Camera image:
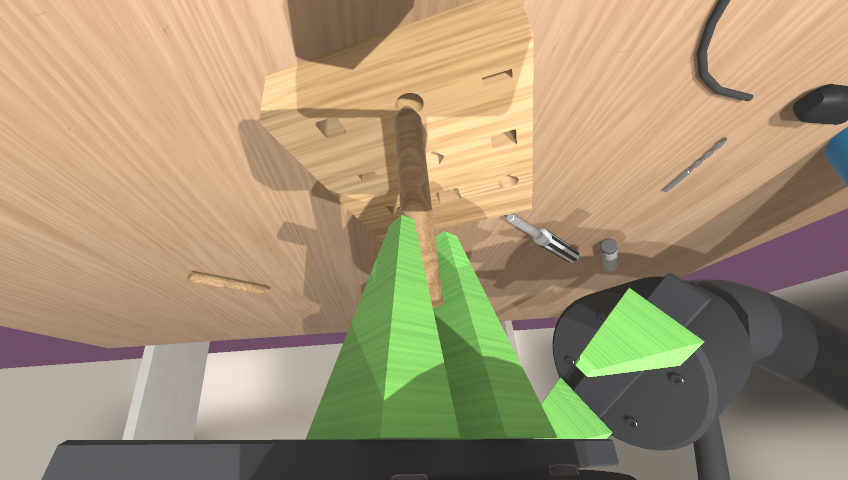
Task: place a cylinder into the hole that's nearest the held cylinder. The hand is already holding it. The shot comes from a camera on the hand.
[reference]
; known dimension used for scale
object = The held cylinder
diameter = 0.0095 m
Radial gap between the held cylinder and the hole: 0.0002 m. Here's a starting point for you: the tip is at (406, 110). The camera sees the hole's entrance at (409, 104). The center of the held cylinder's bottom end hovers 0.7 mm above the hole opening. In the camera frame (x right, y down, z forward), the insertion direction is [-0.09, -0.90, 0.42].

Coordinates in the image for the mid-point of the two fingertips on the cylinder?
(423, 228)
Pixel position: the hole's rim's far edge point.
(410, 115)
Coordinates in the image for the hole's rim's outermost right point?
(423, 103)
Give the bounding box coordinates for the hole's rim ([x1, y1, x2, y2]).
[395, 92, 423, 115]
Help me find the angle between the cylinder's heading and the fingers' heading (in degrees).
6 degrees
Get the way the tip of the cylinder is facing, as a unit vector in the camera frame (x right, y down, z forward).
[-0.09, -0.89, 0.46]
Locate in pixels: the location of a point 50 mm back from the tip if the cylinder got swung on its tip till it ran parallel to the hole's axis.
(419, 236)
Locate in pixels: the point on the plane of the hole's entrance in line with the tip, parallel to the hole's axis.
(406, 108)
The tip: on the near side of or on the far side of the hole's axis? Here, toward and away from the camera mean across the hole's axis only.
Far side
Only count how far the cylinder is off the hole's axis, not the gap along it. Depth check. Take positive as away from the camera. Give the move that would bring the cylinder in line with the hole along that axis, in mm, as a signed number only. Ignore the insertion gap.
-1.8
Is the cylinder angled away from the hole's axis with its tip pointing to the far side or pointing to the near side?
Far side
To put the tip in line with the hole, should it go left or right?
Right
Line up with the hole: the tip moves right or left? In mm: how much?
Right, 1.1 mm
